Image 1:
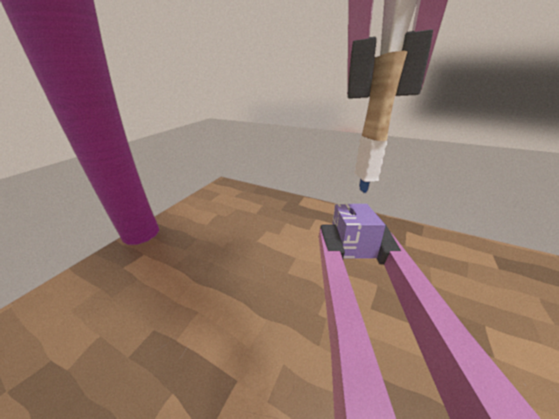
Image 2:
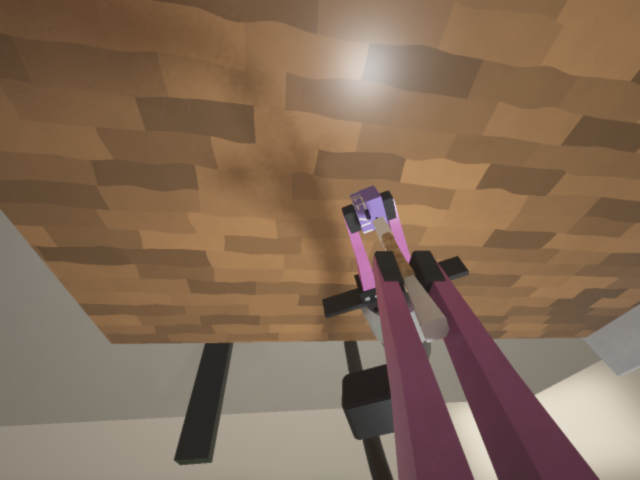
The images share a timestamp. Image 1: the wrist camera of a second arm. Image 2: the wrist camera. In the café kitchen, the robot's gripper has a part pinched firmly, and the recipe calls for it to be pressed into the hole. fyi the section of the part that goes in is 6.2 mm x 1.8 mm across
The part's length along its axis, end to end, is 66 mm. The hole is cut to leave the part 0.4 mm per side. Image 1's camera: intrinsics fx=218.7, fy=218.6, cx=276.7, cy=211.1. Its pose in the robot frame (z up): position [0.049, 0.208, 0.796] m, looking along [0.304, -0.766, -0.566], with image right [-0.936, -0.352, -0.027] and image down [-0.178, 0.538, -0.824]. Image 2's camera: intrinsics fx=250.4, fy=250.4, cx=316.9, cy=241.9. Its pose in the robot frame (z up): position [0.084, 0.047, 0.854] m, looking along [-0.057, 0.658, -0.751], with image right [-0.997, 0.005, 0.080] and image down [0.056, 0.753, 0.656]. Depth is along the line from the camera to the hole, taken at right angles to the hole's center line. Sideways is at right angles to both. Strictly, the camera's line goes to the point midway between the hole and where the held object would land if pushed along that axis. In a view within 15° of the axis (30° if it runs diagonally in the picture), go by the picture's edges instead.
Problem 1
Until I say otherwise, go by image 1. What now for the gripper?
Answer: Turn the part 4.9 degrees clockwise, as seen from its tail end. Shift the part 2.8 mm left and 1.4 mm towards the camera. Then guide it straight in.
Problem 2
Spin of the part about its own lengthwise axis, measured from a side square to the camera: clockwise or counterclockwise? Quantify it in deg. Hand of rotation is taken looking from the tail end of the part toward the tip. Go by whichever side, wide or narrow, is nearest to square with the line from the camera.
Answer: Can't tell exactly from this view: somewhere between 15.0 degrees counterclockwise and 45.0 degrees counterclockwise. A closer look or another angle would help.
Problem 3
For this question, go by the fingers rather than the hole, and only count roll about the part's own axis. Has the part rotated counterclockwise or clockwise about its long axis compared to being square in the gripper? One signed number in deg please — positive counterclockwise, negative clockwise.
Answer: 26.3
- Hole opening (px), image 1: (351, 211)
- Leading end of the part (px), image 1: (362, 191)
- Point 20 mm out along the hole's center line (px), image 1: (360, 165)
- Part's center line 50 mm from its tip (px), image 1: (393, 36)
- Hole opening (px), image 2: (367, 214)
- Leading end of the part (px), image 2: (377, 220)
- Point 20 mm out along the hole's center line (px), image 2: (377, 233)
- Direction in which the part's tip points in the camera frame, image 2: [-0.06, -0.56, 0.82]
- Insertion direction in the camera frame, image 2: [-0.06, -0.56, 0.83]
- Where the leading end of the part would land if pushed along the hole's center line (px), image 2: (373, 212)
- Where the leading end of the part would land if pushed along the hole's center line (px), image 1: (358, 211)
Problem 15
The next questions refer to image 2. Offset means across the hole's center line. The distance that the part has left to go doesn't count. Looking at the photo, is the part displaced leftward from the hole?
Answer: No
